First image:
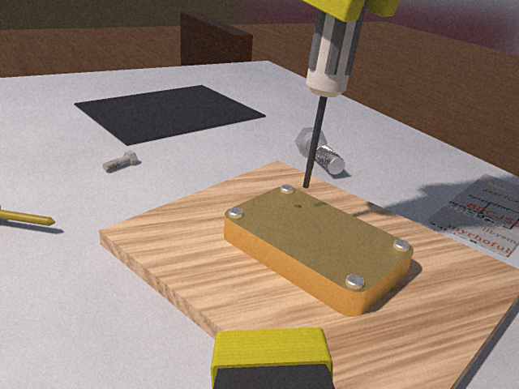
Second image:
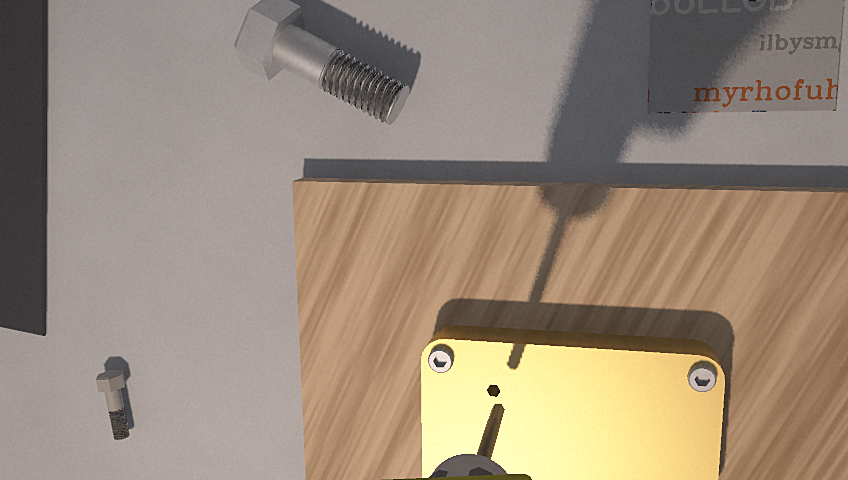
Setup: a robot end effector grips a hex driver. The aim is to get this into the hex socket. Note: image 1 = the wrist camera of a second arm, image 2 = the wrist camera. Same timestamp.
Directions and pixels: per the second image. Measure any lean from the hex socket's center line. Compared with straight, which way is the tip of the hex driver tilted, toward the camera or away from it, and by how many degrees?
Away from the camera, 3.9°

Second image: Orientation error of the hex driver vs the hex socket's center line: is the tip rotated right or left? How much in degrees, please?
Left, 0.4°

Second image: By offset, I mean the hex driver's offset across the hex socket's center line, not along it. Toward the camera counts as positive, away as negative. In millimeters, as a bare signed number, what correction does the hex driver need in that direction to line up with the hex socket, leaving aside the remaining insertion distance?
-1.0

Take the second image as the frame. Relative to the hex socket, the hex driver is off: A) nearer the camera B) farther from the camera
A
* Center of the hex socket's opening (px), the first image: [298, 206]
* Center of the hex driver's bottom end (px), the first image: [305, 187]
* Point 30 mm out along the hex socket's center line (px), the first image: [305, 148]
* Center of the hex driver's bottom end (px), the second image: [498, 408]
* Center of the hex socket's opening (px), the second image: [493, 390]
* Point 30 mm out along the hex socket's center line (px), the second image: [475, 442]
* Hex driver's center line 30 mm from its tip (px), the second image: [483, 458]
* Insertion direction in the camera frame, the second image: [0.22, -0.20, 0.95]
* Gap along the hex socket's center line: 11.4 mm
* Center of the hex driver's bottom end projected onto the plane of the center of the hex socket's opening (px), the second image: [504, 391]
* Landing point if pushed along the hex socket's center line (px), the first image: [302, 208]

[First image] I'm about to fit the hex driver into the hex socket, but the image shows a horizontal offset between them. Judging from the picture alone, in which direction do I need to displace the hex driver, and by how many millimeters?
Left, 2.3 mm.

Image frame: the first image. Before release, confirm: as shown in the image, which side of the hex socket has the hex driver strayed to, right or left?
Right

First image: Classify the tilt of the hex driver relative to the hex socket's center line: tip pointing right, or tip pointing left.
Left

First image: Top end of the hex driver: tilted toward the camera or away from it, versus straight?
Away

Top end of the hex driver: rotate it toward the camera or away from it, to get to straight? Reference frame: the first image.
Toward
